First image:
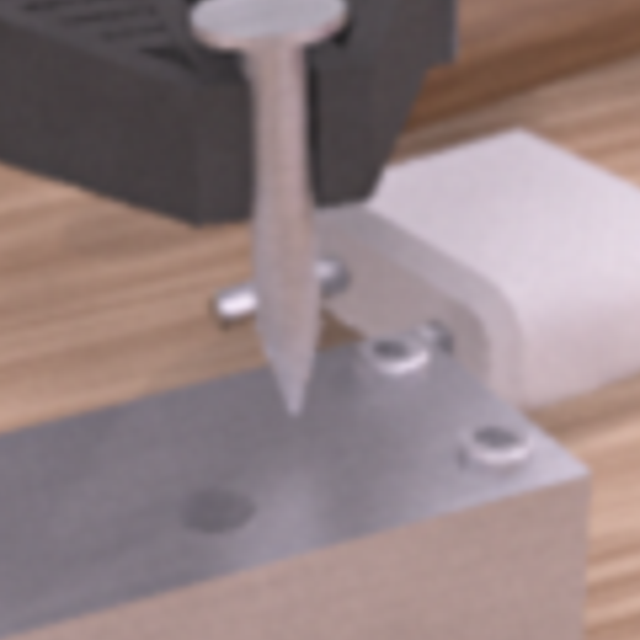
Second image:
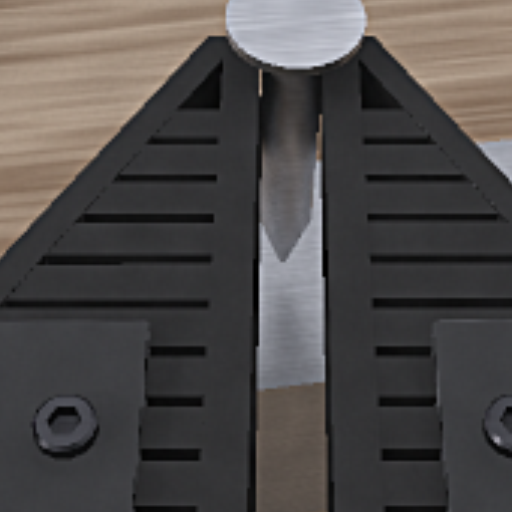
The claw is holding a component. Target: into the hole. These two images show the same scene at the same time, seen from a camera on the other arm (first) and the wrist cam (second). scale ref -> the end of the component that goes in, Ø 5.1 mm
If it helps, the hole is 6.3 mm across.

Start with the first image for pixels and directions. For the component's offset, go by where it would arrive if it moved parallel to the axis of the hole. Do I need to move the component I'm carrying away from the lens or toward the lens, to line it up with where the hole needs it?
I need to move it toward the lens.

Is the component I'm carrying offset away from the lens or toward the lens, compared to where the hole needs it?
It's offset away from the lens.

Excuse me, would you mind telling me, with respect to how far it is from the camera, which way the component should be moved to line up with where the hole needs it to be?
Nearer the camera

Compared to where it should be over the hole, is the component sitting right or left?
right

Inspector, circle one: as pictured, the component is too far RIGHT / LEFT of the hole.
Right

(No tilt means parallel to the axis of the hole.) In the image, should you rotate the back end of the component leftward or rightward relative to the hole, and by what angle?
Rightward, 3°
